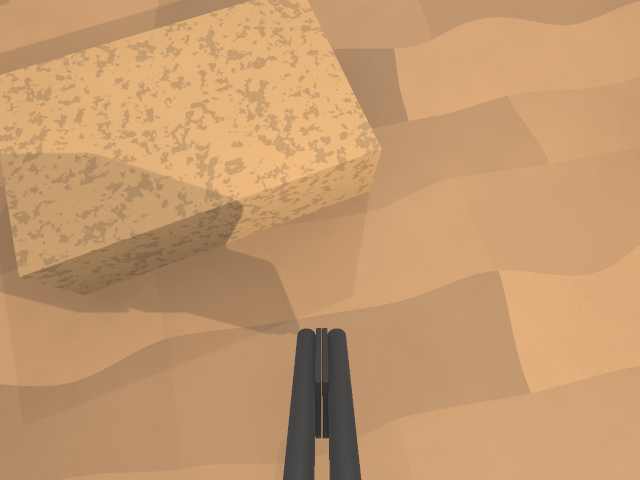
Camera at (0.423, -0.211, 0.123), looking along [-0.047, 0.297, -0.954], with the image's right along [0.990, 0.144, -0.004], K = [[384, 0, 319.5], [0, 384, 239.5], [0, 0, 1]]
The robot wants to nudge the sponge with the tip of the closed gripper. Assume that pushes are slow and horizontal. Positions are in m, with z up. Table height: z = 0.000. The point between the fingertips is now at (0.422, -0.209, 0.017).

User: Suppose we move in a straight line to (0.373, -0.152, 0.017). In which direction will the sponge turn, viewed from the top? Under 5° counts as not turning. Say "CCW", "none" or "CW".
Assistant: none

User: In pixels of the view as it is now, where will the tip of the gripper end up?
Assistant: (193, 143)

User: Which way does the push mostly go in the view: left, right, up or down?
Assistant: up

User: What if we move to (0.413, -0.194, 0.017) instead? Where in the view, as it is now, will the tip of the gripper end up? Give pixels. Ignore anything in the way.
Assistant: (294, 293)

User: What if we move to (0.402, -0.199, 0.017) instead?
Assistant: (252, 305)
